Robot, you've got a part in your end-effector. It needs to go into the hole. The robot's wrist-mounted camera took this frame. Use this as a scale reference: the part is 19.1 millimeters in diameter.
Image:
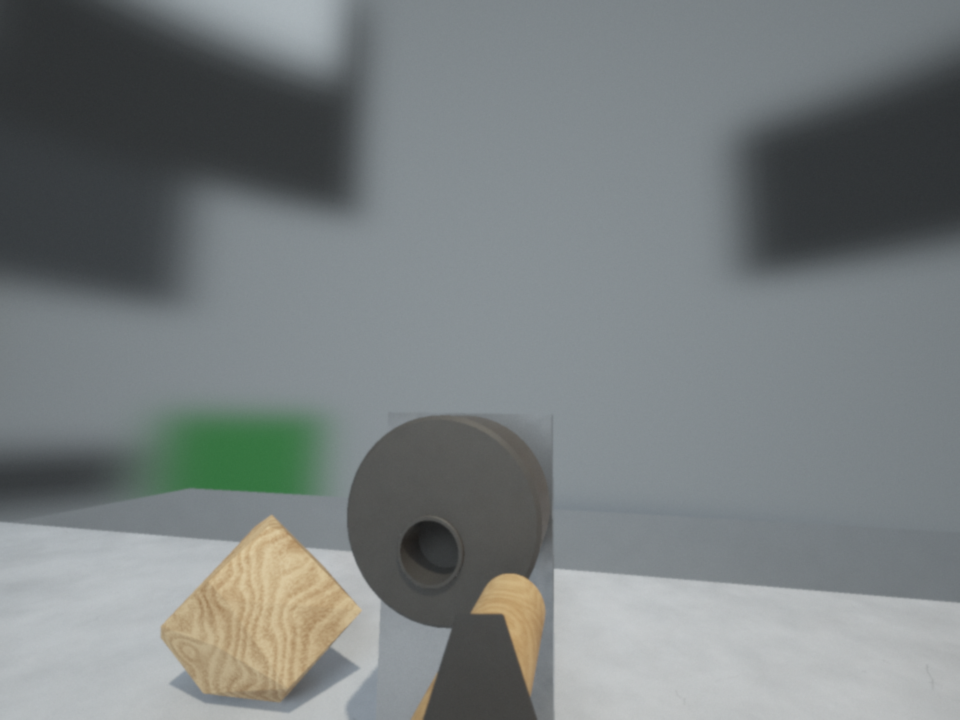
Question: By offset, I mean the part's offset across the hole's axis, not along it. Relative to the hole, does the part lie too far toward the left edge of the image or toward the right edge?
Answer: It lies too far toward the right edge.
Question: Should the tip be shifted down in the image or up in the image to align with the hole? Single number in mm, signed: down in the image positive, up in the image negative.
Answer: -11.4
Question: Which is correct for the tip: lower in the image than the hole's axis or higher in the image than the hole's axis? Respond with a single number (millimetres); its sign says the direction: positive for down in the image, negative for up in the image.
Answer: 11.4
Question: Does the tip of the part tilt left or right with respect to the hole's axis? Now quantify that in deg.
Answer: 0°
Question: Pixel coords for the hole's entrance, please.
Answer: [428, 552]
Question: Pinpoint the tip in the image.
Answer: [512, 608]
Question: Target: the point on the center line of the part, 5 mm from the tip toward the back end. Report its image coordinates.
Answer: [509, 616]
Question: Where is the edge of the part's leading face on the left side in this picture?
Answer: [480, 605]
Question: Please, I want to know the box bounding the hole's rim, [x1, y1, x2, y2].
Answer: [400, 520, 458, 585]
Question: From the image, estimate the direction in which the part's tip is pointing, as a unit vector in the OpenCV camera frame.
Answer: [0.23, 0.13, 0.97]
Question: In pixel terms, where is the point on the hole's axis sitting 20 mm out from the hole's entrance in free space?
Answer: [404, 573]
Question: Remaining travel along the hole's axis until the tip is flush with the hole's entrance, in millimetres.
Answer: 7.8 mm
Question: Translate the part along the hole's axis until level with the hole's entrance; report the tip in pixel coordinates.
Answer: [516, 597]
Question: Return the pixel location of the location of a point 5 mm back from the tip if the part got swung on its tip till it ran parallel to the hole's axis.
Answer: [509, 616]
